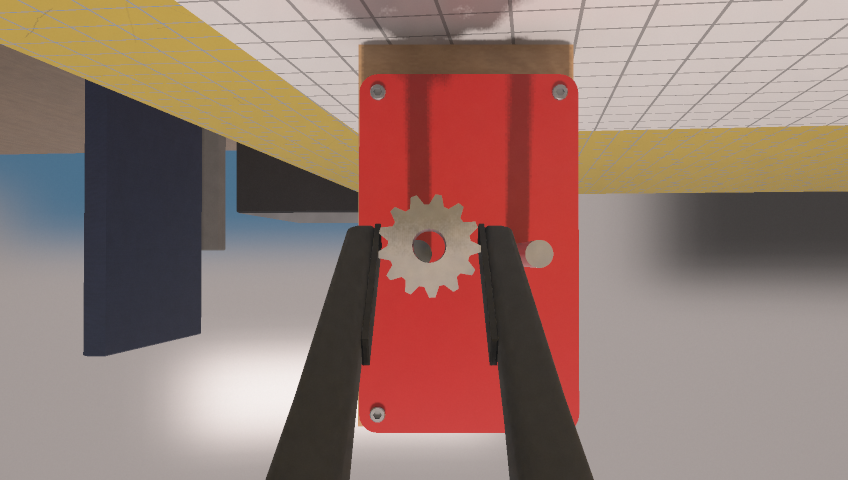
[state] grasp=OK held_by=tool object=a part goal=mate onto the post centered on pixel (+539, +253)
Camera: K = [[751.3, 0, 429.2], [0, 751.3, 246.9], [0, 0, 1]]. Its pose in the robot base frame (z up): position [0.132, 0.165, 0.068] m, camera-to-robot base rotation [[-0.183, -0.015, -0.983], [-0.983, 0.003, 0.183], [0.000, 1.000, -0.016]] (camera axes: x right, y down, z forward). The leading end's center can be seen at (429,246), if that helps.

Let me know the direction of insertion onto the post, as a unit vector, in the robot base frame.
[-0.98, 0.18, 0.00]

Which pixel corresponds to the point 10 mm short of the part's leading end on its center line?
(429,246)

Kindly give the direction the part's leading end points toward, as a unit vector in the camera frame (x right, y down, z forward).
[0.00, 0.02, 1.00]

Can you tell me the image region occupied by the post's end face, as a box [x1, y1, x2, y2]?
[525, 239, 553, 267]

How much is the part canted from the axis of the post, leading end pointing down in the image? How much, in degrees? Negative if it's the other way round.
0.0

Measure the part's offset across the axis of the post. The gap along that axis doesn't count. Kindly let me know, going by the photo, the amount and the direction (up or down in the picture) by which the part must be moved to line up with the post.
Down, 1.6 mm

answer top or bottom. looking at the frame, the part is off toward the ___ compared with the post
top

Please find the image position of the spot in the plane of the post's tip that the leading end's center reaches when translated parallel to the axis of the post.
(429,247)

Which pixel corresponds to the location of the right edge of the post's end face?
(553,253)

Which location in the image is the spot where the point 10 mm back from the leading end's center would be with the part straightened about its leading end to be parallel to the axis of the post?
(429,246)

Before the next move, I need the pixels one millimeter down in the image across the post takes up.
4.3

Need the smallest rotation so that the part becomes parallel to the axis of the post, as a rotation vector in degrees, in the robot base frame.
[0, 0, 0]

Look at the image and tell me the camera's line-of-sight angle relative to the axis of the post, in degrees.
8.3°

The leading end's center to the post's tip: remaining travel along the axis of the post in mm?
Unclear from nearly end-on: roughly 0 to 12 mm. A look from the side would help.

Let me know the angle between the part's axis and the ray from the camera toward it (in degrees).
0.9°
